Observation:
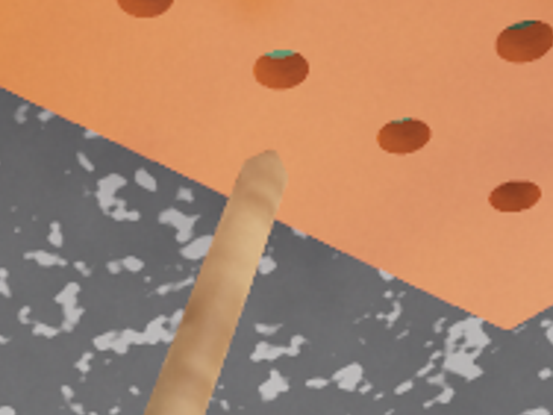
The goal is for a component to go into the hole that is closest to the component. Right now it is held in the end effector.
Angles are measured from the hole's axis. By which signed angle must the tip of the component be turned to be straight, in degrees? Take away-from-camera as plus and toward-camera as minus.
-3°
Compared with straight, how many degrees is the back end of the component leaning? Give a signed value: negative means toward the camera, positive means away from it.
-3°
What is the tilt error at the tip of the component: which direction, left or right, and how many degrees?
Right, 17°
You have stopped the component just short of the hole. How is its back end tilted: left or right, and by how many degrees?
Left, 17°
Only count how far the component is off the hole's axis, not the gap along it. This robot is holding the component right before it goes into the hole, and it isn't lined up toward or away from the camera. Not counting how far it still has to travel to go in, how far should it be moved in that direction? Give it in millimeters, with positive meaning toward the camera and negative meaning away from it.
+1.1 mm
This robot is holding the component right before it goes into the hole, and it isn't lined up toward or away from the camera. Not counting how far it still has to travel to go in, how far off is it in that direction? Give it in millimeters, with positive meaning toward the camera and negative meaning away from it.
-1.1 mm
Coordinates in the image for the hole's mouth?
(281, 69)
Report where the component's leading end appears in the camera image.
(272, 153)
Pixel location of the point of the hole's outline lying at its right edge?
(309, 68)
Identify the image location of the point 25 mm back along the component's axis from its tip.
(187, 380)
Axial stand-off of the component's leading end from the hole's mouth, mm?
9.4 mm
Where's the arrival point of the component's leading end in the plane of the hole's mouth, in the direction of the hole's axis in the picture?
(269, 79)
